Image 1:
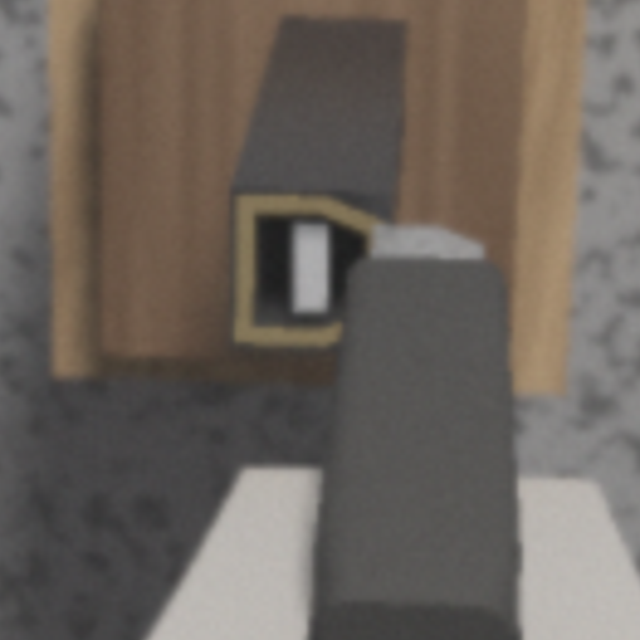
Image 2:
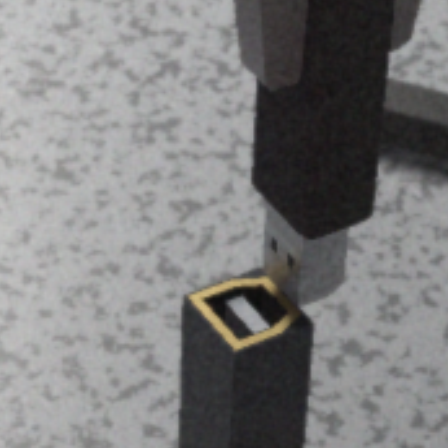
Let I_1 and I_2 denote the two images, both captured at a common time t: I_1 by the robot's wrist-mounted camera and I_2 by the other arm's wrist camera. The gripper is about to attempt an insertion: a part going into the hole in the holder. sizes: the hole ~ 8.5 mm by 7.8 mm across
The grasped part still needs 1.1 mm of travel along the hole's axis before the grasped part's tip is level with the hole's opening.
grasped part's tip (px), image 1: [427, 281]
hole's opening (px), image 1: [310, 271]
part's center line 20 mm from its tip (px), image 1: [422, 405]
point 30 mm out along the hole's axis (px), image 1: [276, 468]
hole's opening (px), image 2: [248, 309]
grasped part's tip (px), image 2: [305, 280]
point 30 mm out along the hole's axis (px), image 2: [259, 99]
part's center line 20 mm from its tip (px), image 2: [316, 144]
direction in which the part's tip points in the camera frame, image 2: [-0.05, 0.74, 0.67]
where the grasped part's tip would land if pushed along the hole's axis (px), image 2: [305, 287]
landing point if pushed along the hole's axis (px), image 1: [427, 275]

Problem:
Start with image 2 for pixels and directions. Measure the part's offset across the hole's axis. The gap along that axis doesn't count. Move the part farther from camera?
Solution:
No

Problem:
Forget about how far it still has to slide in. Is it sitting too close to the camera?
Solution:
No

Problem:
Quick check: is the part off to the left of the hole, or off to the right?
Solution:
It's off to the right.
